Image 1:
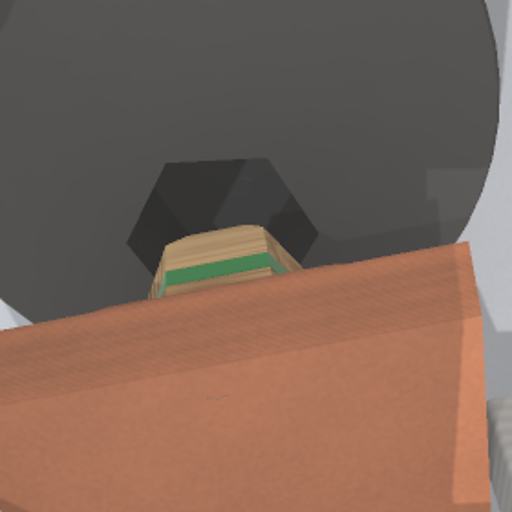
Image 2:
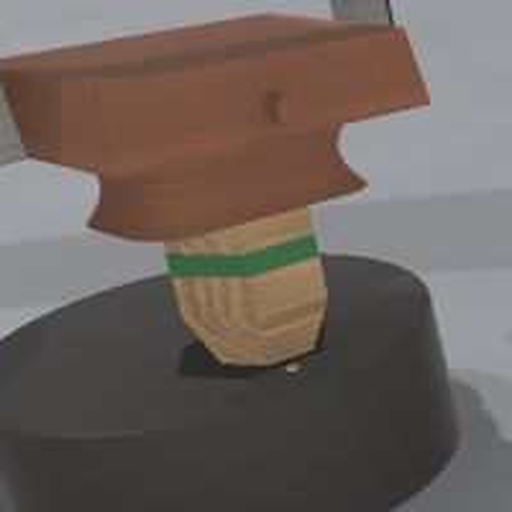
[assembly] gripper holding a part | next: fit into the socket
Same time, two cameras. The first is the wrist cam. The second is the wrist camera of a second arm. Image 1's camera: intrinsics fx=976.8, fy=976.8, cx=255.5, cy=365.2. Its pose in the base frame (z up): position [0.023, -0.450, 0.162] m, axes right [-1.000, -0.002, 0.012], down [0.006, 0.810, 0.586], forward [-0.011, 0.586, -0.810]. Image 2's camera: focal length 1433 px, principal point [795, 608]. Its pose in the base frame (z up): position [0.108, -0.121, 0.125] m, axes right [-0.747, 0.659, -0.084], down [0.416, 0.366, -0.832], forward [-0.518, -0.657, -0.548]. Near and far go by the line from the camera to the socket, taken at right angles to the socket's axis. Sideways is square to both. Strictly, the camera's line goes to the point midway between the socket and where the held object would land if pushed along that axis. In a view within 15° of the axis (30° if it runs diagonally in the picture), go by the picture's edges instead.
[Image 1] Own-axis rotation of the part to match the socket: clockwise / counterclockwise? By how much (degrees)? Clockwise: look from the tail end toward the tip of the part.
Clockwise, 7°
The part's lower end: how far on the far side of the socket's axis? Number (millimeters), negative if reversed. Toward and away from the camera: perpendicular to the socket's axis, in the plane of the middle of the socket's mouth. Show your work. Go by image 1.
Image 1: tip at [227, 274], socket at [222, 238]
Image 2: tip at [266, 348], socket at [252, 348]
Let g be the gap along the axis, d the offset away from image 1's camera, and s the offset to the right in image 1
s ≈ 0.9 mm
In image 1 it looks 5.5 mm out along the axis: 0.48 g + 0.88 d - 0.01 s = 5.5
In image 2 it looks -0.5 mm out along the axis: 0.94 g - 0.32 d + 0.09 s = -0.5
Solving: g = 1.3 mm, d = 5.6 mm
So: 5.6
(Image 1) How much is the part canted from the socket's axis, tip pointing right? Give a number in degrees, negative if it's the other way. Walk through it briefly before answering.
Tip at [227, 274]
50 mm back along its center line: [249, 494]
If it were straight, that would be at [222, 497]
The difference has a component of 27.5 px right
At about 8.73 px/mm, that's 27.5 / 8.73 = 3.2 mm
Its tail end leans asin(3.2 / 50) = 4° that way, so its tip points left
So: -4
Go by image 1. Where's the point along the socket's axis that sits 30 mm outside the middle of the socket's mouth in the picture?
[218, 350]
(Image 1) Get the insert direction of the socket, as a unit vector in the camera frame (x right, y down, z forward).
[-0.01, -0.59, 0.81]
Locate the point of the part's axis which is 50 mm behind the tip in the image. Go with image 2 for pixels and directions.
[196, 56]
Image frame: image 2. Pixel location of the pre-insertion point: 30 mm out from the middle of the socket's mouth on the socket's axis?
[201, 186]
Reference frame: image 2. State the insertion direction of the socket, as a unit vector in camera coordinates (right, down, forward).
[0.08, 0.83, 0.55]
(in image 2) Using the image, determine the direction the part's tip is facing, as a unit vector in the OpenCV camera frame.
[0.04, 0.86, 0.51]
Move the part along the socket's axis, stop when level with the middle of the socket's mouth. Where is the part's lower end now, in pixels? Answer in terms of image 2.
[268, 354]
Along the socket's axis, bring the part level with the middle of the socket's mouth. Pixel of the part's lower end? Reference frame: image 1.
[227, 270]
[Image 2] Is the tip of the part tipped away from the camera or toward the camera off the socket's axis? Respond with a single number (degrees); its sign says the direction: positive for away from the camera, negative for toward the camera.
-1
